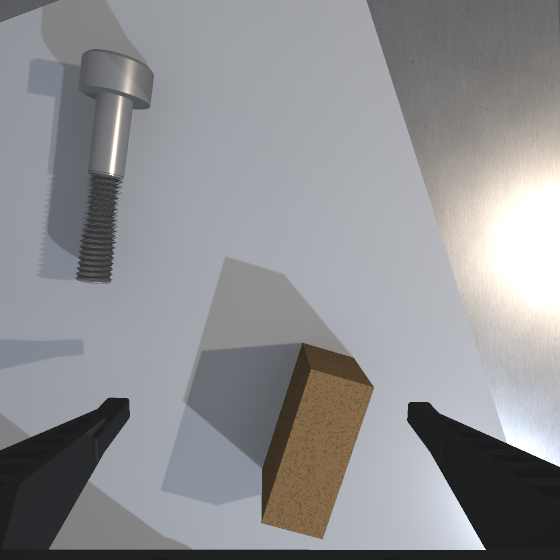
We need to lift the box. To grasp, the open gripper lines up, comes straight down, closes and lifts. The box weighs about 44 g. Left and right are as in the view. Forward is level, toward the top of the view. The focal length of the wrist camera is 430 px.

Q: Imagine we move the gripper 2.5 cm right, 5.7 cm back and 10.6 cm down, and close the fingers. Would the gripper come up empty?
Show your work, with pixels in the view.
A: Open fingertips: (231, 427) and (388, 429)
Their height above the table: 2.5 cm
Way in: clear.
The fingers overlap it by 3.0 cm from their tips.
Width at the pads: 3.7 cm
Once gripped, the pads press on it about 15° from head-on.
Weight: about 44 g
Center of mass: (311, 432), 0.2 cm horizontally from the middle of where it's gripped
The pads can hold that.
Answer: No.

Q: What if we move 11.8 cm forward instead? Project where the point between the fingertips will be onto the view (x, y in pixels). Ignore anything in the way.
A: (269, 51)

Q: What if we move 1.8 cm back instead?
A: (270, 459)

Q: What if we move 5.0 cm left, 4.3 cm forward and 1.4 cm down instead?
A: (130, 281)

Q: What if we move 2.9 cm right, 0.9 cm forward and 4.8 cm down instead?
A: (331, 347)

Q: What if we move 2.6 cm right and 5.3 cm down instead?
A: (323, 363)

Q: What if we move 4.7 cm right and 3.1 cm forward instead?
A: (407, 320)

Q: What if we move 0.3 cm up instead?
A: (269, 413)

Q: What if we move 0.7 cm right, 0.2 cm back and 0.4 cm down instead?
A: (289, 409)
